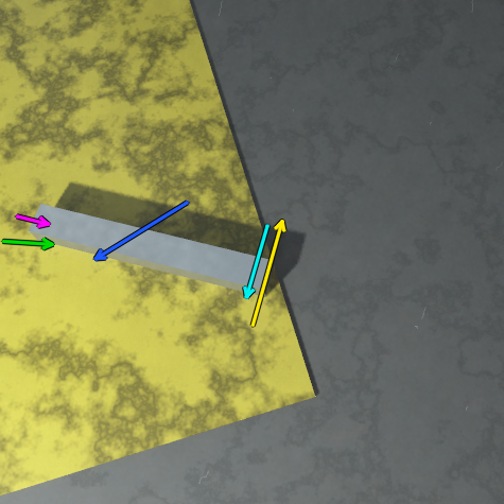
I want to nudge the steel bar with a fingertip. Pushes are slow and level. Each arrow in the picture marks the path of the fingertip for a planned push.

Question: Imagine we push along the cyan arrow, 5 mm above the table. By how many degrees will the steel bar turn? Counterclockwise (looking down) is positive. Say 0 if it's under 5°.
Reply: -20
